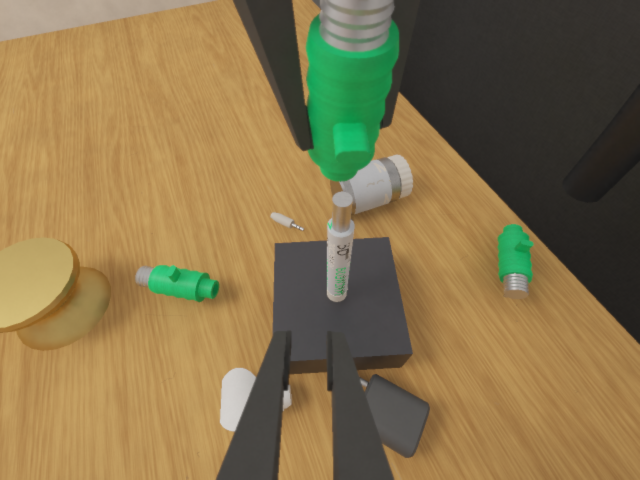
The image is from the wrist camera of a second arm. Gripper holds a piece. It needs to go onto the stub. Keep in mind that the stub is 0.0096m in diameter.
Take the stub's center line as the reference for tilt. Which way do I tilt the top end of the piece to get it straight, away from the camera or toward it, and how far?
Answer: Away from the camera, 5 degrees
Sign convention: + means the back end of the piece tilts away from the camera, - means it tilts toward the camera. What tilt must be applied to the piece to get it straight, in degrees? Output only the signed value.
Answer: +5
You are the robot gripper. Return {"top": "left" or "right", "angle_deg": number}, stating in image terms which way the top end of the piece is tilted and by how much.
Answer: {"top": "right", "angle_deg": 3}
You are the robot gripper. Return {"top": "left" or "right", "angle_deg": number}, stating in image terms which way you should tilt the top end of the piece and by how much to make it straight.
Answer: {"top": "left", "angle_deg": 3}
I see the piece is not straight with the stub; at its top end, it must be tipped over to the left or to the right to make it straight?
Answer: It must be tipped to the left.
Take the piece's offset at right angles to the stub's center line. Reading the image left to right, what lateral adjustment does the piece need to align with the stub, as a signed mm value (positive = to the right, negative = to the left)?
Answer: +2.3 mm
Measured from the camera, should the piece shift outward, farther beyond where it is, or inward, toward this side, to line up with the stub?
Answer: Outward
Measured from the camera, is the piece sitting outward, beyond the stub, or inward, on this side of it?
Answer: Inward
